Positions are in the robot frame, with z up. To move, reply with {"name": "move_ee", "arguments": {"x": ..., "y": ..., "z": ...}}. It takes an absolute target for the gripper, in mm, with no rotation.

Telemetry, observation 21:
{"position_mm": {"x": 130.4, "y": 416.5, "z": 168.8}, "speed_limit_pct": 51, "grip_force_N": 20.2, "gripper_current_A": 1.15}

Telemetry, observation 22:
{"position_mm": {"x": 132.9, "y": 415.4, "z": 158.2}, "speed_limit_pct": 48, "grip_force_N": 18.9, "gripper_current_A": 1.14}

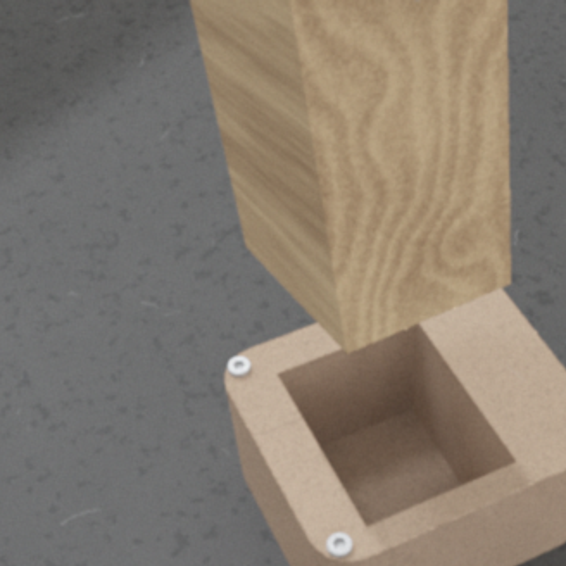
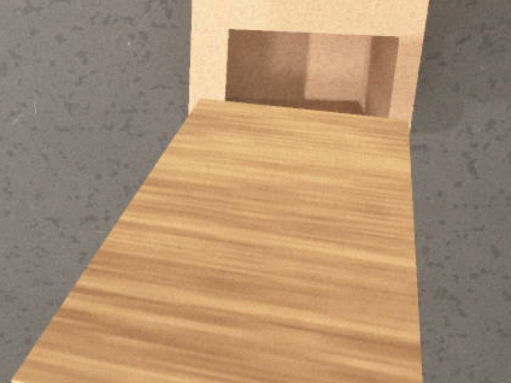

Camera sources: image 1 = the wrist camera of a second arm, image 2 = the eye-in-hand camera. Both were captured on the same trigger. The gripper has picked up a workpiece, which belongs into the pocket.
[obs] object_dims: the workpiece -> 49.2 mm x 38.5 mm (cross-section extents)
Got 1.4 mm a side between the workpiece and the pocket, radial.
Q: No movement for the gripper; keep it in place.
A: {"name": "move_ee", "arguments": {"x": 132.9, "y": 415.4, "z": 158.2}}

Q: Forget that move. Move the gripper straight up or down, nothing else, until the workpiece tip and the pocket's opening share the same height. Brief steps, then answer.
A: Now at {"x": 132.9, "y": 415.4, "z": 158.2}
Move by {"x": 0.0, "y": 0.0, "z": -45.9}
x: 132.9 + 0.0 = 132.9
y: 415.4 + 0.0 = 415.4
z: 158.2 - 45.9 = 112.3
So: {"name": "move_ee", "arguments": {"x": 132.9, "y": 415.4, "z": 112.3}}
